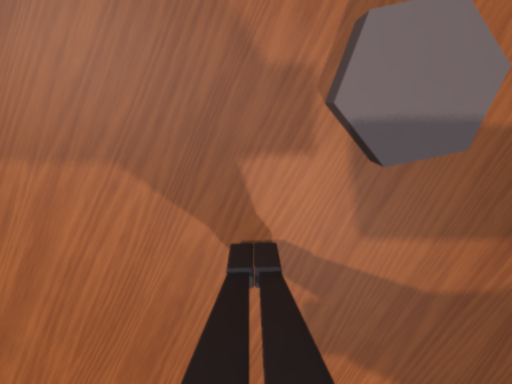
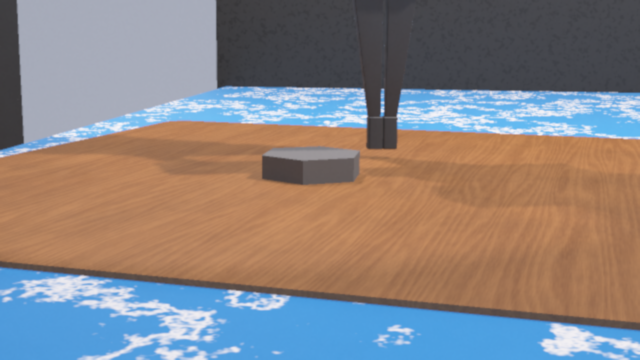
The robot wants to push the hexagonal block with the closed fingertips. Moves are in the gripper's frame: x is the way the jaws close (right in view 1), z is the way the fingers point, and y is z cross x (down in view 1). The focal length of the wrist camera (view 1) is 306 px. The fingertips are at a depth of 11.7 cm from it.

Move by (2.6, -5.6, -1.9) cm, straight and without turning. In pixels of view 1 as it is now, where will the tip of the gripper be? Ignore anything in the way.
(343, 94)

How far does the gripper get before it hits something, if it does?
All the way
